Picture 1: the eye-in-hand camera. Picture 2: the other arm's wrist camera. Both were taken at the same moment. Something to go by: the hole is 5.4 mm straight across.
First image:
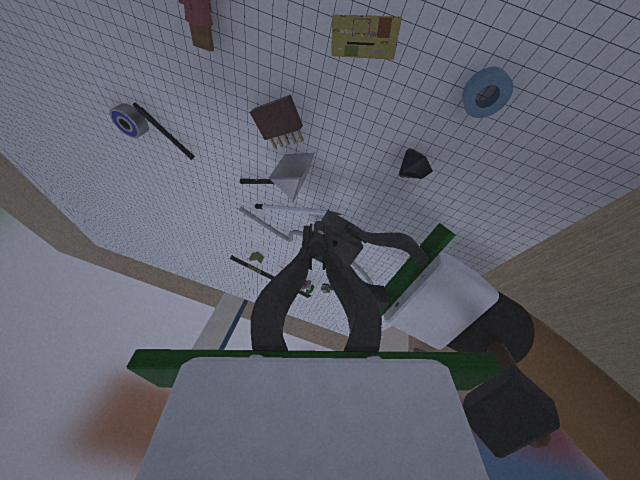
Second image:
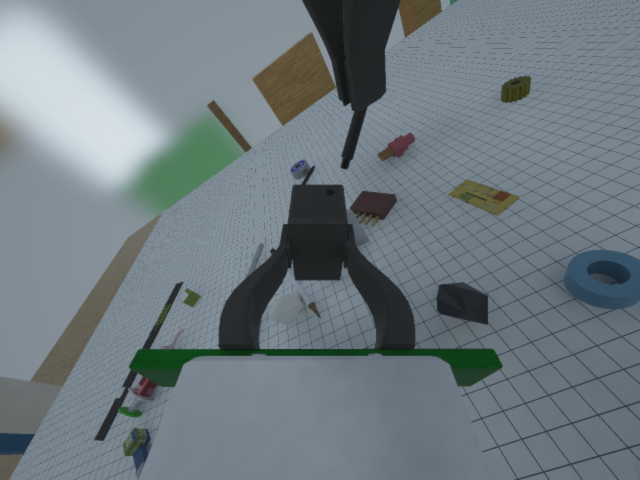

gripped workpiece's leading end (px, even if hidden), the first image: [318, 224]
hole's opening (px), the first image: [334, 243]
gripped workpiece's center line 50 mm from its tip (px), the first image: [317, 238]
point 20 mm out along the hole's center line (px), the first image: [336, 256]
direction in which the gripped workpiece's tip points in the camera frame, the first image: [0.00, -0.21, 0.98]
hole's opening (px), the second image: [329, 192]
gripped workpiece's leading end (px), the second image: [344, 167]
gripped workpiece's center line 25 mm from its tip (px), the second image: [357, 120]
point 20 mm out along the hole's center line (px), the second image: [331, 156]
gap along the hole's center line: 3.1 mm
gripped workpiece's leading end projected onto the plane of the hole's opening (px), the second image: [343, 172]
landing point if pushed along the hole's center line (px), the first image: [318, 222]
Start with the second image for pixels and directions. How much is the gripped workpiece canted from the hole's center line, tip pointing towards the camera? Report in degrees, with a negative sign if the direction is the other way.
8
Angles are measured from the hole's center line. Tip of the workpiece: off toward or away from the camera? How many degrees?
Toward, 8°
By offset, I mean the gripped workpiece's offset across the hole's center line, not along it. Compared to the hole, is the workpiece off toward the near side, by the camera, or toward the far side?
Toward the far side, 19.8 mm.
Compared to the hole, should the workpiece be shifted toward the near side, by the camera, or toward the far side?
Toward the near side, 19.8 mm.
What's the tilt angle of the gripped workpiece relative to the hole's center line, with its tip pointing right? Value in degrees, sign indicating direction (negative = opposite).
-10
